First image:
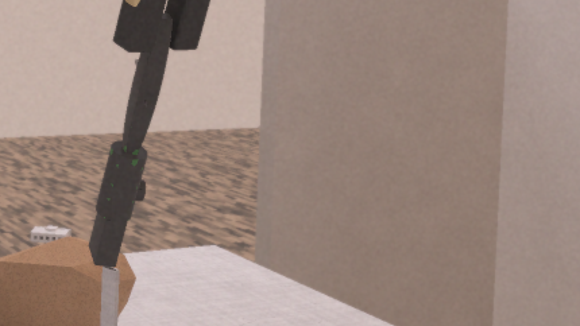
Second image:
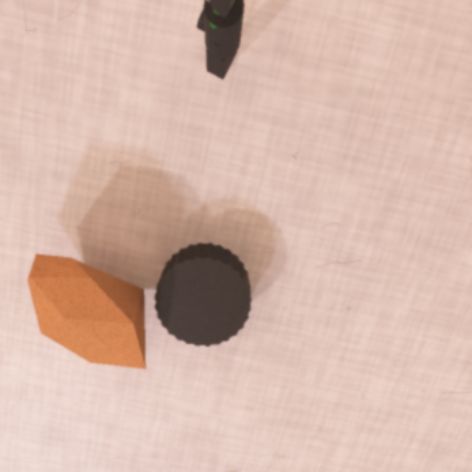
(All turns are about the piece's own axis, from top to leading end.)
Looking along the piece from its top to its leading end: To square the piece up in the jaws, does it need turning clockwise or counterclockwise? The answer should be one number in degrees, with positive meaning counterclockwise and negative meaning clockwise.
25
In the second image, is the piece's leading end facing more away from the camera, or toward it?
away
